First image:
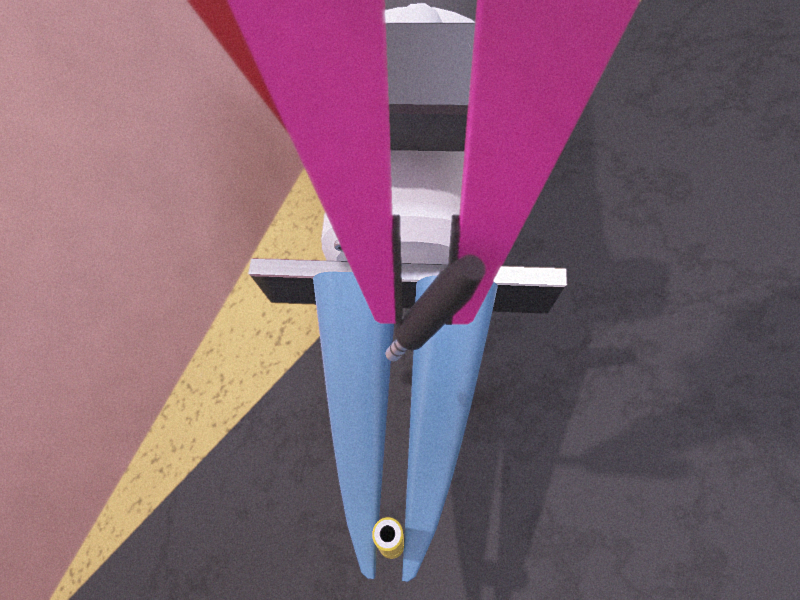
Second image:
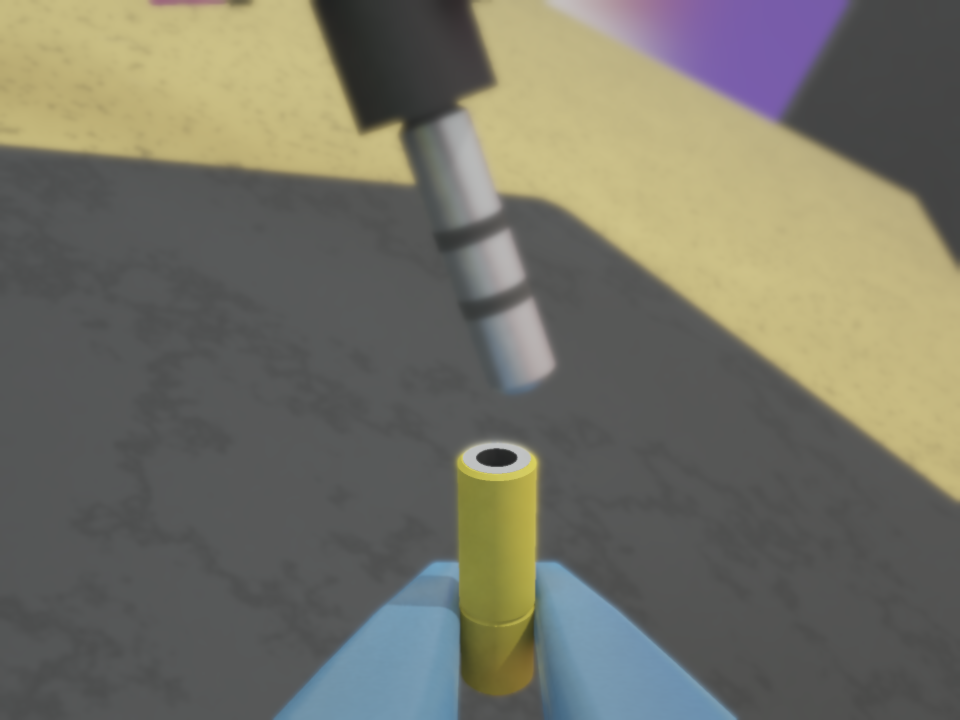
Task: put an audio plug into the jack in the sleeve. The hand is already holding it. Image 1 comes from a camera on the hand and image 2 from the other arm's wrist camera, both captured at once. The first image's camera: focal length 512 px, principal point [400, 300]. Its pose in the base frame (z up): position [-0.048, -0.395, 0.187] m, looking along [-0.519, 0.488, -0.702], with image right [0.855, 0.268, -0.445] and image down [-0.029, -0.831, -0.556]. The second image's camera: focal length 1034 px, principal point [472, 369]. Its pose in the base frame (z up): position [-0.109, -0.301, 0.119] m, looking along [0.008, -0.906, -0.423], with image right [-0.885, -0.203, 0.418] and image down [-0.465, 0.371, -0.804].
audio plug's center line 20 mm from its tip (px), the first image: [420, 324]
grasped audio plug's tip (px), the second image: [524, 383]
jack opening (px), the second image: [496, 458]
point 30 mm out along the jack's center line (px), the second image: [496, 118]
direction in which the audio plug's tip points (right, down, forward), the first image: [-0.29, 0.39, 0.87]
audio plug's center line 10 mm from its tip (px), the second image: [457, 192]
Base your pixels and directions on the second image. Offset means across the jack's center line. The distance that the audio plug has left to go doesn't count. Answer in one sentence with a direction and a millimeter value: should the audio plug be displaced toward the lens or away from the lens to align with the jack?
It should be displaced 35.6 mm away from the lens.
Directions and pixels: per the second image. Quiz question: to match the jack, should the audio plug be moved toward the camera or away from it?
Away from it
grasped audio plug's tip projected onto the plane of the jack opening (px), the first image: [395, 389]
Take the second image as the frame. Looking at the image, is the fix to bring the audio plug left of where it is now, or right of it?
The fix is to bring it left.
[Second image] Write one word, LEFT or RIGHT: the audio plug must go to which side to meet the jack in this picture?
LEFT
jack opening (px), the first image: [387, 533]
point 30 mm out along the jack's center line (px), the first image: [379, 514]
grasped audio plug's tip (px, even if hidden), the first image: [392, 354]
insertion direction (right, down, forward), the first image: [0.03, 0.51, 0.86]
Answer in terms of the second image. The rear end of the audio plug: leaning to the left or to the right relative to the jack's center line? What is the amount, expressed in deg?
19 deg left
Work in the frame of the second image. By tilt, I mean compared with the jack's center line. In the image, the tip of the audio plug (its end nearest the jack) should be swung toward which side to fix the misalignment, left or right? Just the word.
left
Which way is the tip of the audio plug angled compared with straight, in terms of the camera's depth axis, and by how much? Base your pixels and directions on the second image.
Toward the camera, 5°
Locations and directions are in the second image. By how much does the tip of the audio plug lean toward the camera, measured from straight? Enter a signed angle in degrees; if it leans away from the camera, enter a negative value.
5°
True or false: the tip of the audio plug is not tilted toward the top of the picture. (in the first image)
False
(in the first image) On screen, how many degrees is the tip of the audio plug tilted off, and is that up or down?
6°, up
